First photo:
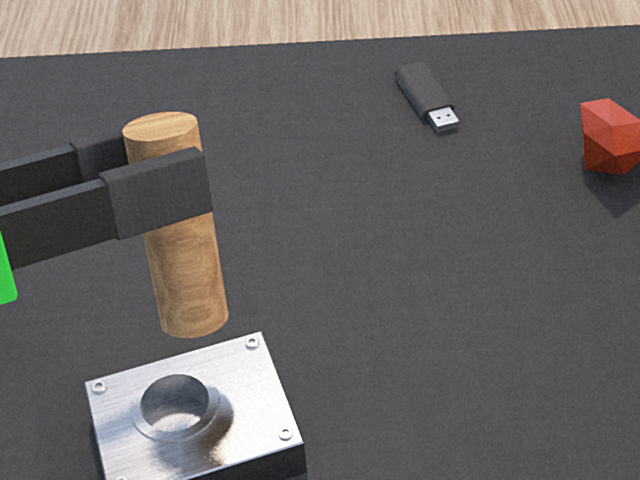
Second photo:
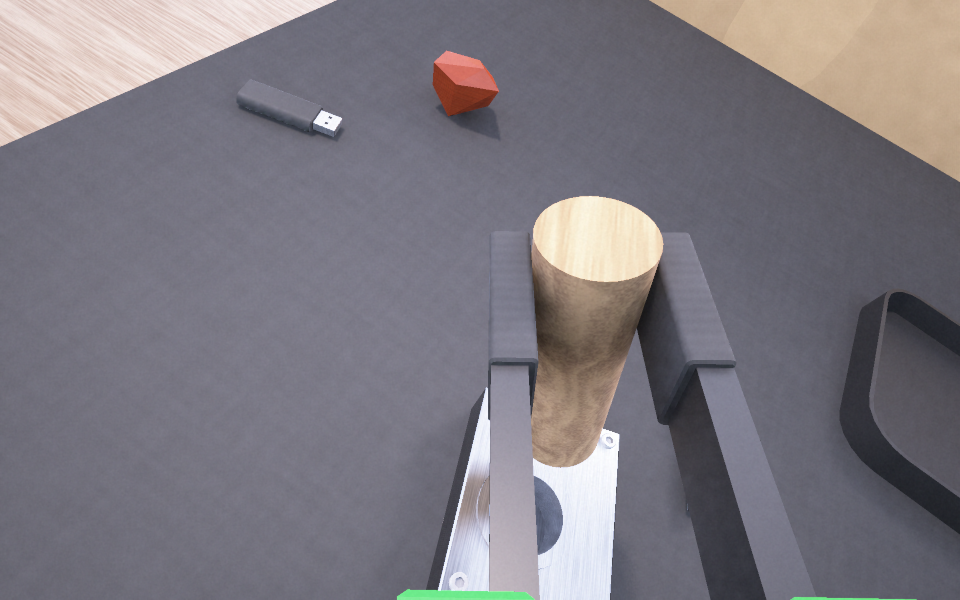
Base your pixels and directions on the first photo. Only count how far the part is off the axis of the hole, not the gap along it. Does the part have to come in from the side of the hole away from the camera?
Yes

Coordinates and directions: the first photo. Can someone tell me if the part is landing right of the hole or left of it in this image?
It's landing right of it.

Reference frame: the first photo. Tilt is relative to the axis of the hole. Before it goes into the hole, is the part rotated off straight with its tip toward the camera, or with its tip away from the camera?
It's rotated with its tip toward the camera.

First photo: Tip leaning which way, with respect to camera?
Toward the camera.

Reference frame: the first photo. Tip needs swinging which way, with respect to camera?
Away from the camera.
